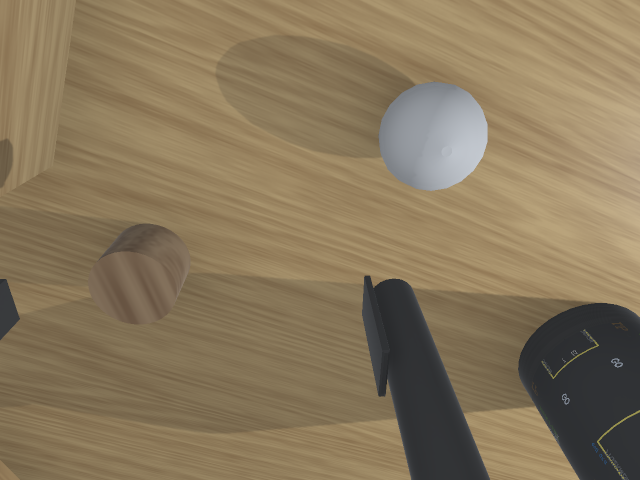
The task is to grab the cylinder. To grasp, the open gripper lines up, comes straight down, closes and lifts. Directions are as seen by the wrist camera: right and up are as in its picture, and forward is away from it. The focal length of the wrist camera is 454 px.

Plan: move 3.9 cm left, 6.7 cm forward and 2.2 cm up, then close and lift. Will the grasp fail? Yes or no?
Yes

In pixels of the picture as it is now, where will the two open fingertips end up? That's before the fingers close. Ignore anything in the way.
(30, 220) and (251, 219)

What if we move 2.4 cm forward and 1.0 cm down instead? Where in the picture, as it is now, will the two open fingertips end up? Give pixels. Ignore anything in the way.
(68, 322) and (355, 318)

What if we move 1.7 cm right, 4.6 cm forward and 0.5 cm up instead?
(151, 267) and (399, 265)

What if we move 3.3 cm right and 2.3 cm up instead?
(147, 207) and (492, 206)
